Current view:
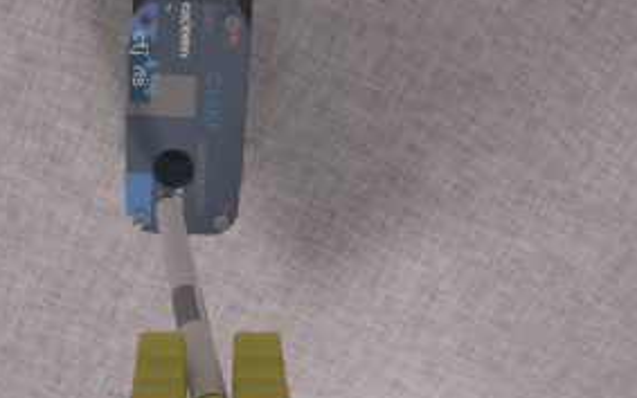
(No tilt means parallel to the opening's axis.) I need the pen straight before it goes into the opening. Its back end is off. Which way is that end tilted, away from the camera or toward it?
Away from the camera.
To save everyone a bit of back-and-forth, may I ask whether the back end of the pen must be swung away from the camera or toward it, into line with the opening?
Toward
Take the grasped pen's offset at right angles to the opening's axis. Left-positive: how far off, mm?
1.8 mm
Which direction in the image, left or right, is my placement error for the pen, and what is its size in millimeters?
Left, 1.8 mm
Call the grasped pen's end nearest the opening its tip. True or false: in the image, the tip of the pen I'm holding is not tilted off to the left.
False
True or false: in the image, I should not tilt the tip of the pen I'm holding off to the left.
True
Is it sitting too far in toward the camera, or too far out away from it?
Too far out away from it
